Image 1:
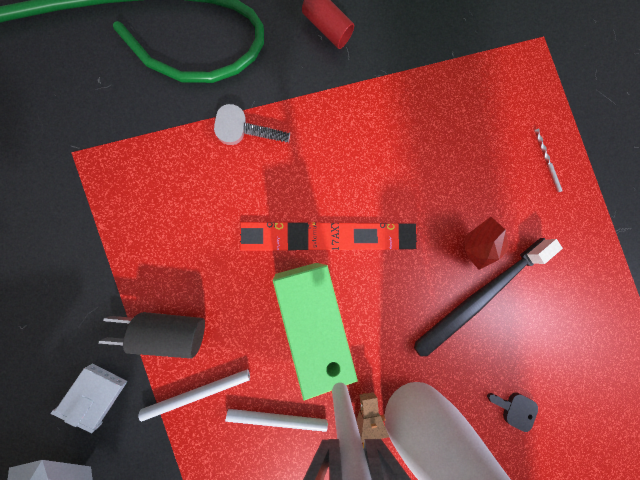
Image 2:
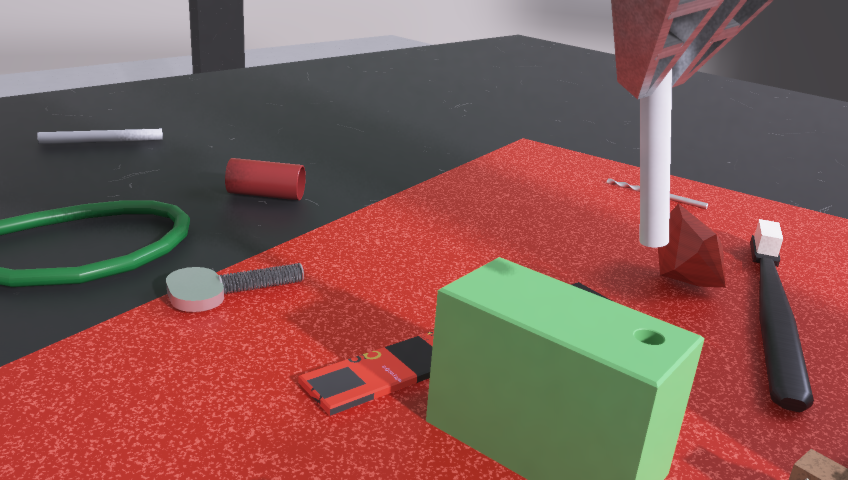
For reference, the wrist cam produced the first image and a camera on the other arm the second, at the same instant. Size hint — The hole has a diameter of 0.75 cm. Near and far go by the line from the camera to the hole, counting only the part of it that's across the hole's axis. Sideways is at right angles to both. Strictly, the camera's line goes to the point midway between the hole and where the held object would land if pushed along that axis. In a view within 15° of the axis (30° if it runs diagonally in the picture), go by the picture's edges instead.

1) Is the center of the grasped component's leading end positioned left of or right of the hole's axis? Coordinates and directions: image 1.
left
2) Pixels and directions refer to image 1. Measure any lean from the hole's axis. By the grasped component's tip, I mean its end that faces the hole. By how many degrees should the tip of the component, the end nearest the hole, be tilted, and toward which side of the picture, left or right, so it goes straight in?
5° to the left
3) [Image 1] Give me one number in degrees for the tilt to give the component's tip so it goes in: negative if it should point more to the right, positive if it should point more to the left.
+5°
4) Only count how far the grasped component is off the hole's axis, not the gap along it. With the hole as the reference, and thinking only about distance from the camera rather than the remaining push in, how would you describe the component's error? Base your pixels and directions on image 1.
Closer to the camera than the target
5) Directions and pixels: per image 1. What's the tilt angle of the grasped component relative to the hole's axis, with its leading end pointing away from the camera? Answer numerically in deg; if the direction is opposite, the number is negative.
10
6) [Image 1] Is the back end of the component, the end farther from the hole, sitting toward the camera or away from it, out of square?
Toward the camera
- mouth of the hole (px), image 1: [333, 369]
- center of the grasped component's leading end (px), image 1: [340, 391]
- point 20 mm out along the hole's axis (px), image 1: [342, 390]
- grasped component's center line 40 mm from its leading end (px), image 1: [352, 456]
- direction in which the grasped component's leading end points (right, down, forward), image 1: [0.00, 0.18, 0.98]
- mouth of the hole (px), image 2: [649, 336]
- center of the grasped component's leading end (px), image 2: [654, 241]
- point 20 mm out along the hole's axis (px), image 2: [665, 266]
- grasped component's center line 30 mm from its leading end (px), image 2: [655, 120]
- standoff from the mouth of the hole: 26.0 mm
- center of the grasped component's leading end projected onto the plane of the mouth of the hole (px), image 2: [633, 333]
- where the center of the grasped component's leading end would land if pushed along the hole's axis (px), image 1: [328, 364]
